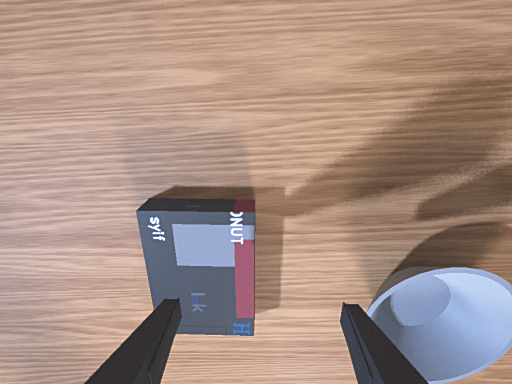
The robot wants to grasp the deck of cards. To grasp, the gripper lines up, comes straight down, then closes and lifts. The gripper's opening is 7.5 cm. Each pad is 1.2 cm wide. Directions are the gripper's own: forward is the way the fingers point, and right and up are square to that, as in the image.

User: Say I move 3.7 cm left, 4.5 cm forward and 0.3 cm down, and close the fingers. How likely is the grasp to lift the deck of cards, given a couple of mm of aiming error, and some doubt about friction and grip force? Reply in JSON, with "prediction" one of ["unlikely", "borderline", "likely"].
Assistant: {"prediction": "likely"}

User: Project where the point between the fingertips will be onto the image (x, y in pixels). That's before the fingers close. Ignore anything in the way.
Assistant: (202, 256)

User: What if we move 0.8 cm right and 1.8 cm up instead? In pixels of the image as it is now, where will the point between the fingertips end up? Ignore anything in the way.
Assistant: (279, 278)

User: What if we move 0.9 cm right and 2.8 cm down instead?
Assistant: (276, 353)

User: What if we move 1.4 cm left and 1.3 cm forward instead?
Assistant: (234, 289)
